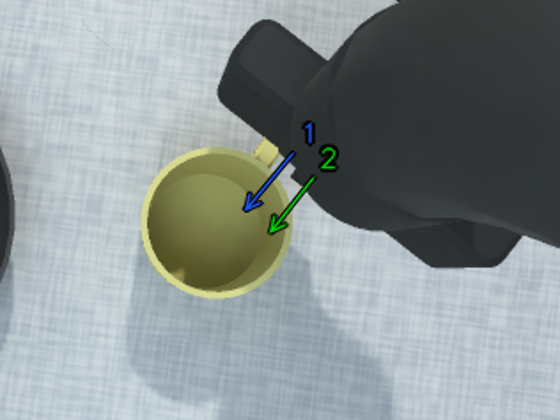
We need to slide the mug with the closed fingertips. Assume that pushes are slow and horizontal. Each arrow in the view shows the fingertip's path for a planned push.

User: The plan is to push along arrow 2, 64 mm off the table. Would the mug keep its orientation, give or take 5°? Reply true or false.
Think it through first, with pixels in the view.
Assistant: The push goes from [313, 177] to [271, 231].
In the view, it goes mostly down.
The center of mass is at [214, 220]. Projected to the push's height, it's at [218, 216].
The push's line passes right of the center of mass.
Pushing down, right of the center of mass, turns it clockwise.
Answer: false
